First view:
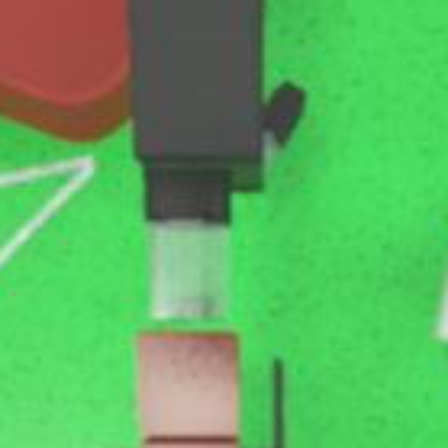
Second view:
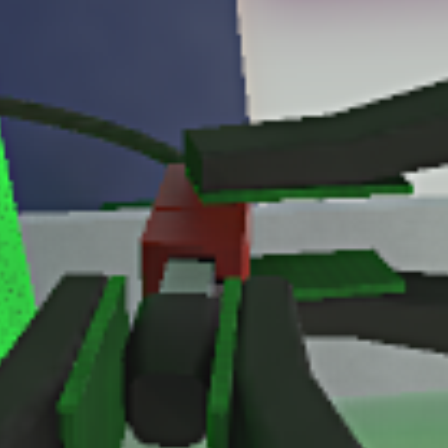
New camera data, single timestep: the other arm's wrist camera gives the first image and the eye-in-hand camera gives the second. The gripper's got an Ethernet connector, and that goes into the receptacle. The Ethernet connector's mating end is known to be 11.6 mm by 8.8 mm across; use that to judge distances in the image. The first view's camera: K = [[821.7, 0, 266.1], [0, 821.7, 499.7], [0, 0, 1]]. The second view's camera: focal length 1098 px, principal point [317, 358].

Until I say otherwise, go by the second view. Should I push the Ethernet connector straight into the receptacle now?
Yes. It's lined up and straight, so slide it straight in.
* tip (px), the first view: [190, 321]
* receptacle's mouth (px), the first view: [190, 331]
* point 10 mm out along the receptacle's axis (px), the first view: [189, 268]
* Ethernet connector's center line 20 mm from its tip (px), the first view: [188, 191]
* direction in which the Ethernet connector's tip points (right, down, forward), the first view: [0.00, 0.98, 0.18]
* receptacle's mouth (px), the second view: [192, 294]
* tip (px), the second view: [191, 298]
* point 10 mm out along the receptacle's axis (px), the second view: [186, 320]
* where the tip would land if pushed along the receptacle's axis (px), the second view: [192, 294]
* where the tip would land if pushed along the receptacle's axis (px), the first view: [190, 331]
